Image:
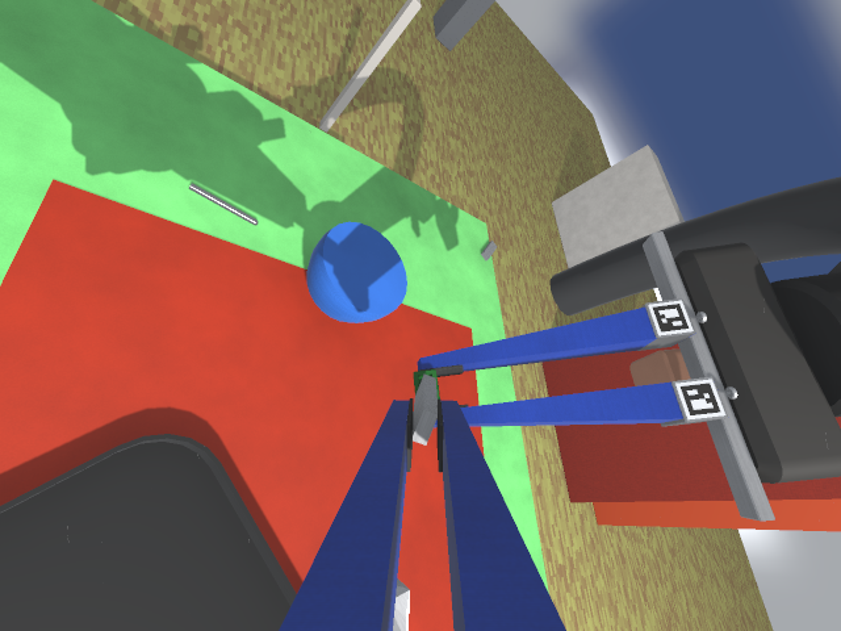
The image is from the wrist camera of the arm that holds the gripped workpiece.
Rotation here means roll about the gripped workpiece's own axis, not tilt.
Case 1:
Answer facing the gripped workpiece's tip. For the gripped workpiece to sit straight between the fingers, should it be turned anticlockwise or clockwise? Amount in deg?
clockwise, 20°
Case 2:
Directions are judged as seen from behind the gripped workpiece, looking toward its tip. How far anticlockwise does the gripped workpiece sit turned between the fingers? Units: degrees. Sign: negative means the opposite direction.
-20
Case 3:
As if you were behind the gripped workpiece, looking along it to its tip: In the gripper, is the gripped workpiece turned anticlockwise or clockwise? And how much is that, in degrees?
clockwise, 20°
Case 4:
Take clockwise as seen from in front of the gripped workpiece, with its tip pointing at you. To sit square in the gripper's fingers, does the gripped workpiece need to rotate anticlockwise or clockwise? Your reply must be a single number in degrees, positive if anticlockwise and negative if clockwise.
-20
